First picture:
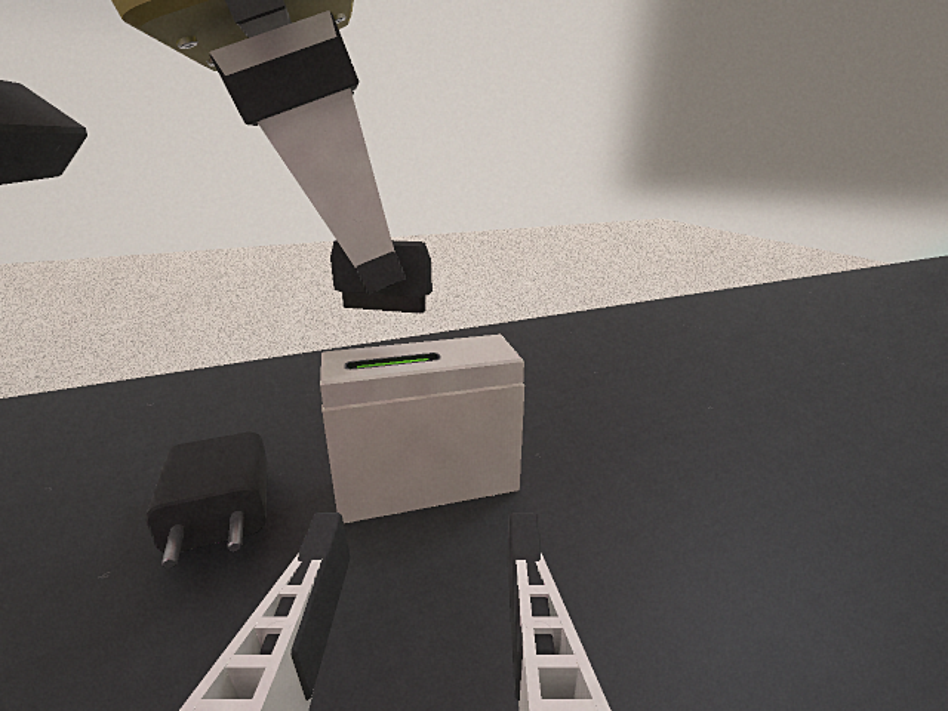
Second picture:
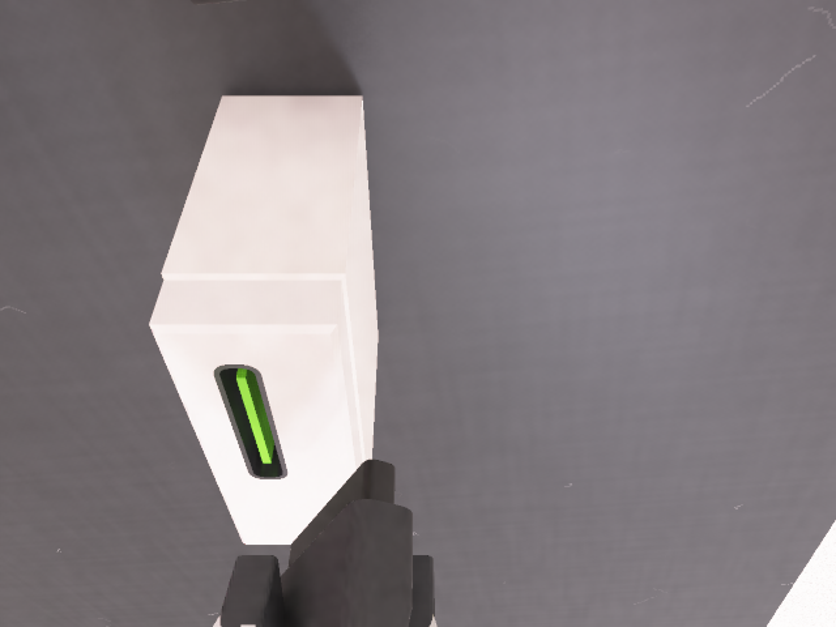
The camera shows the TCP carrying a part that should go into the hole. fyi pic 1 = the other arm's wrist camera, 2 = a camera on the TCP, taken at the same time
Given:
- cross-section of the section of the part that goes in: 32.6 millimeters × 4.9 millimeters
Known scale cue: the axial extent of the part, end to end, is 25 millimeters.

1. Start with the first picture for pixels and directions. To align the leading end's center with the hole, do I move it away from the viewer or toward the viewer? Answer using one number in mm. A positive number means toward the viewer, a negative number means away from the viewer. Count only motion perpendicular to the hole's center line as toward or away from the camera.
15.4
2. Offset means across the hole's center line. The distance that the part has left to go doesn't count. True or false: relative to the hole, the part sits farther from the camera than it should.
True
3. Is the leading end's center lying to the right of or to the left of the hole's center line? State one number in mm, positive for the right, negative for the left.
-1.8
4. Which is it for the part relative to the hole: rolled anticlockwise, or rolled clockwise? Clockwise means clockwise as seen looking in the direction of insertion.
clockwise
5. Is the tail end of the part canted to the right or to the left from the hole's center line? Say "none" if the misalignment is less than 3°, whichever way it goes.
none
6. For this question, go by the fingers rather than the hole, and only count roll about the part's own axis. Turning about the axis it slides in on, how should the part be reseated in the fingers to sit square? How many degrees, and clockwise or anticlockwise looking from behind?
27 degrees anticlockwise
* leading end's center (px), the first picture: (384, 308)
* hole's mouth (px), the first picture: (393, 360)
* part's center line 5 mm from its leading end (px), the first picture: (383, 296)
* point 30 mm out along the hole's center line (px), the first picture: (387, 281)
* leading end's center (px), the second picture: (338, 508)
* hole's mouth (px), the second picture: (254, 428)
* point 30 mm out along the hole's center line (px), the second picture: (221, 608)
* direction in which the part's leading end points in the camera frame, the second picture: [0.00, -0.75, 0.67]
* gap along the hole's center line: 15.1 mm
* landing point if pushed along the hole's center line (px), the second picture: (345, 425)
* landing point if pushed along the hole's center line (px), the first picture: (387, 345)
